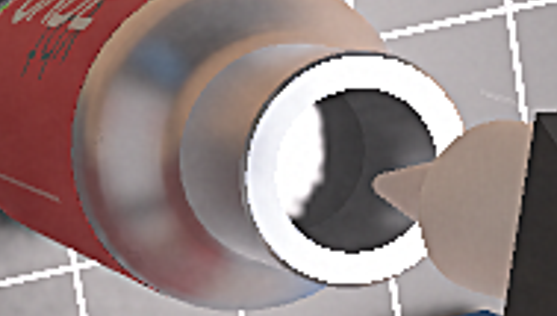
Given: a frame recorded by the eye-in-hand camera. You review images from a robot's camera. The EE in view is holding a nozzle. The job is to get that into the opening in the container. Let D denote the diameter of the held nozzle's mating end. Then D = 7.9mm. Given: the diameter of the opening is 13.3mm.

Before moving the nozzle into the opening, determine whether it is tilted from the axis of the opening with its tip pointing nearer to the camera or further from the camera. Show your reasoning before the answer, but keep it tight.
Tip at [383, 184]
10 mm back along its center line: [449, 197]
If it were straight, that would be at [436, 197]
The difference has a component of 12.4 px further from the camera
At about 13.6 px/mm, that's 12.4 / 13.6 = 0.9 mm
Its back end leans asin(0.9 / 10) = 5° that way, so its tip points nearer to the camera
Answer: Nearer
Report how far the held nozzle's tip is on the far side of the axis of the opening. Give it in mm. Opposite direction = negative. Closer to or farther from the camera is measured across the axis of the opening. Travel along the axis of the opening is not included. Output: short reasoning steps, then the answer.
Tip at [383, 184], opening at [357, 170]
Gap along the axis ≈ 12.0 mm
Pushed straight in, it lands at [325, 170]
Its miss has a component of 30.4 px nearer to the camera
Scale that way ≈ 12.07 px/mm
Offset = 30.4 / 12.07 = 2.5 mm
Answer: -2.5
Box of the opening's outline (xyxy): [276, 87, 437, 253]
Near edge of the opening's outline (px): [279, 151]
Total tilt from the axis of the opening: 5°
